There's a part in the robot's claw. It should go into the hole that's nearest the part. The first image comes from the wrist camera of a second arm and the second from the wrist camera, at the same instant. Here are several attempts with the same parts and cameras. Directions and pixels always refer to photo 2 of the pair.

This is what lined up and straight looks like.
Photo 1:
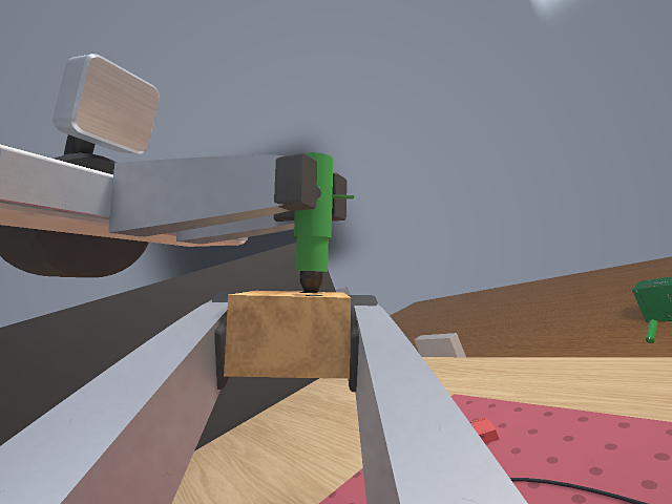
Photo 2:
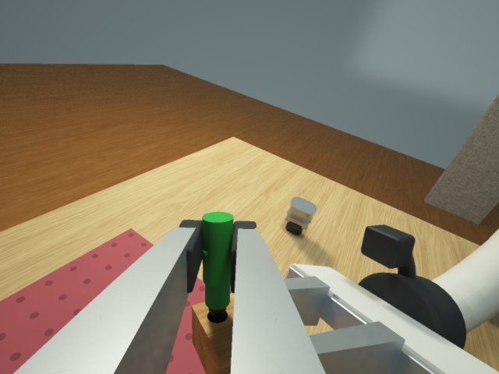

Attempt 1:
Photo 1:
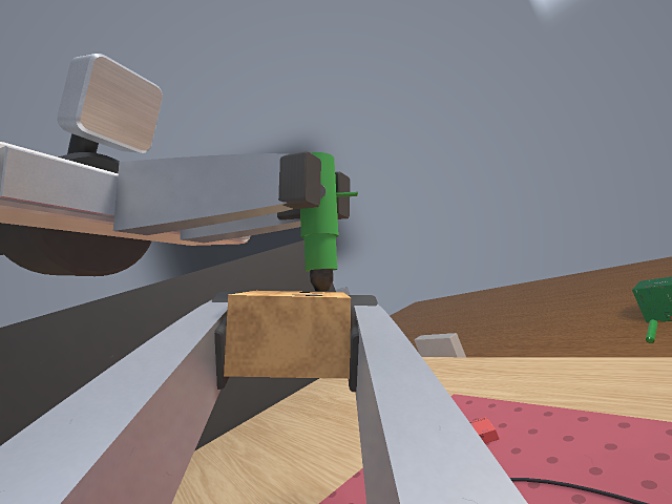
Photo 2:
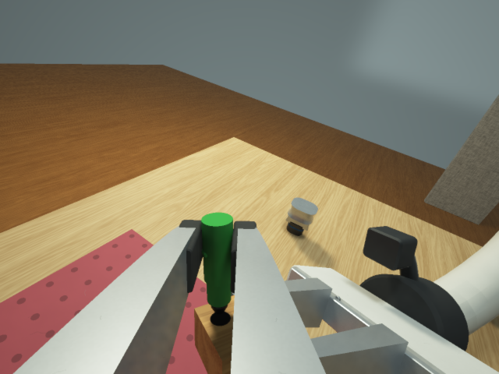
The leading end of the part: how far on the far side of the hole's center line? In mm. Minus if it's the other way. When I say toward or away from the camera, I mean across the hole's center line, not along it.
4.5
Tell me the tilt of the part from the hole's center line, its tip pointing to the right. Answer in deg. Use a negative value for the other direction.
1
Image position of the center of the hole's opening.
(220, 318)
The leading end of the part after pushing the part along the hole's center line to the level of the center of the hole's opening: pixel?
(219, 311)

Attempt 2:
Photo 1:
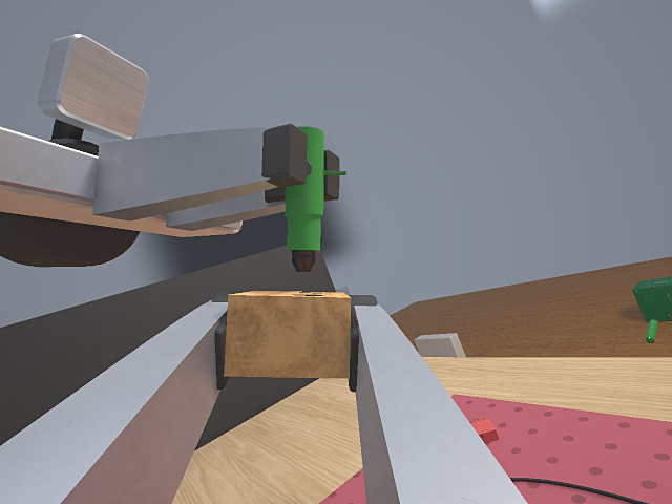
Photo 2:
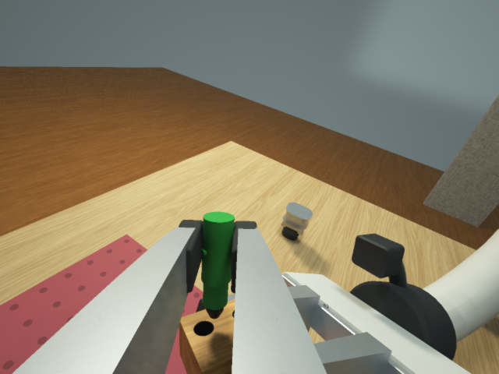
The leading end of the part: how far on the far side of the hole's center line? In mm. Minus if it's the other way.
-0.9
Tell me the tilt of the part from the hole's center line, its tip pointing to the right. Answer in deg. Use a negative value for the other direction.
-2
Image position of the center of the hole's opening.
(203, 328)
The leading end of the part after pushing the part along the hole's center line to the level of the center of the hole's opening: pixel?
(214, 328)

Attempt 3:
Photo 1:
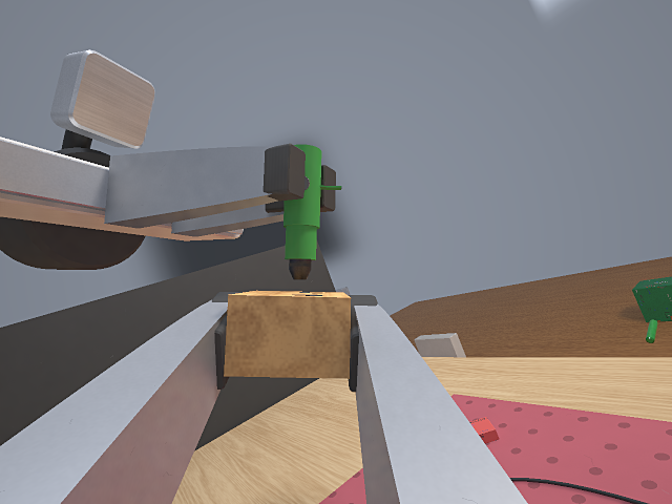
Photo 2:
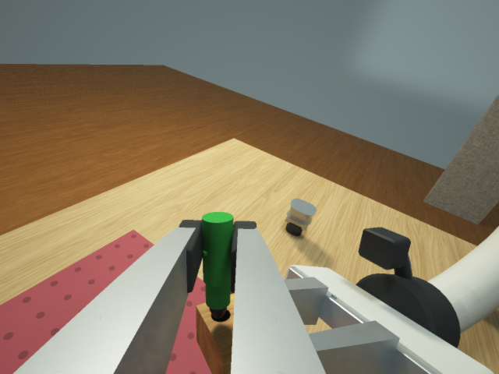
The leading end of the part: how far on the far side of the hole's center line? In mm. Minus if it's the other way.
-5.8
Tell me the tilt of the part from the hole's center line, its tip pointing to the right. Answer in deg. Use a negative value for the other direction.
1
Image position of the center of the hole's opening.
(220, 314)
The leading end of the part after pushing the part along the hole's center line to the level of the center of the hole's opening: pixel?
(218, 323)

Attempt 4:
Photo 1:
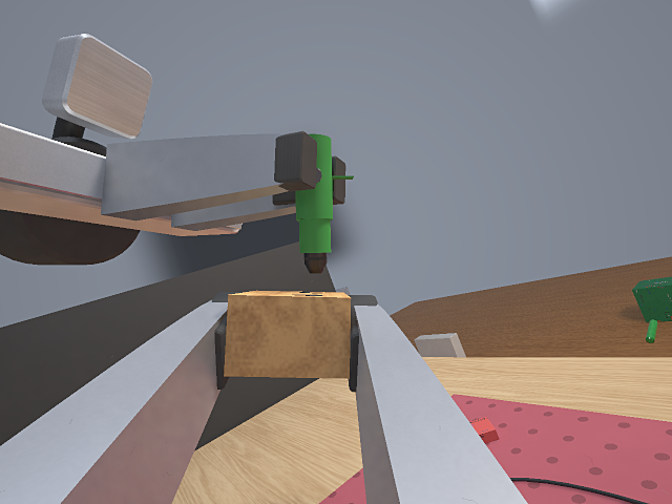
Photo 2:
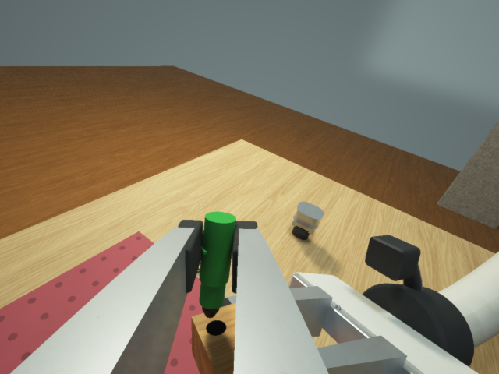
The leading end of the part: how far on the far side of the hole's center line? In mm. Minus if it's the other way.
0.5
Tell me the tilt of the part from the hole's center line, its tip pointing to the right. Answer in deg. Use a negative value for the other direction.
-6
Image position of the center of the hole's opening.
(216, 327)
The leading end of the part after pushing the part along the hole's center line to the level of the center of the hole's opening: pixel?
(210, 327)

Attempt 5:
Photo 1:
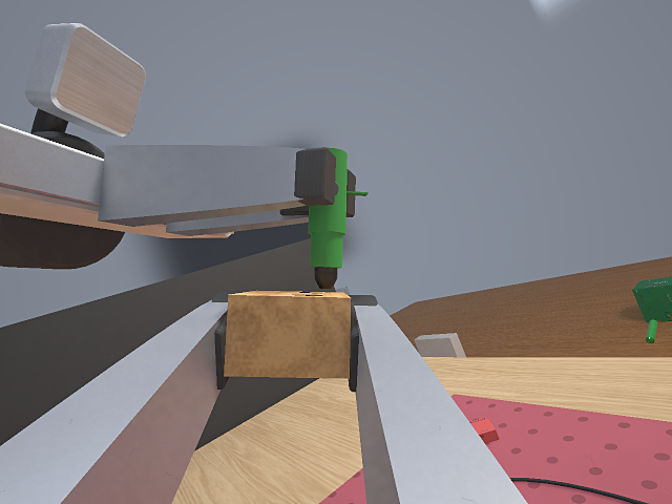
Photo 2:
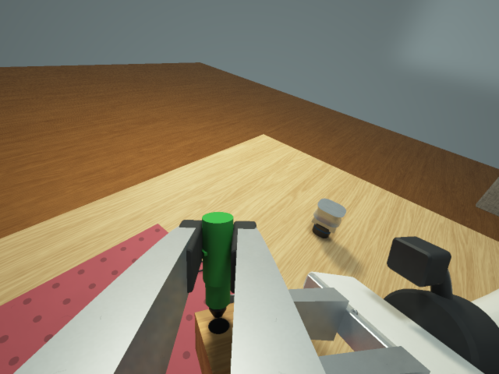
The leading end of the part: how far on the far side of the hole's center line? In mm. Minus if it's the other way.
5.6
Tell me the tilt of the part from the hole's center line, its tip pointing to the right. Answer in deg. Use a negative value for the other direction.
0
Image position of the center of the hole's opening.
(218, 325)
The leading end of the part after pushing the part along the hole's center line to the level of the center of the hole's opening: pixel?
(217, 317)
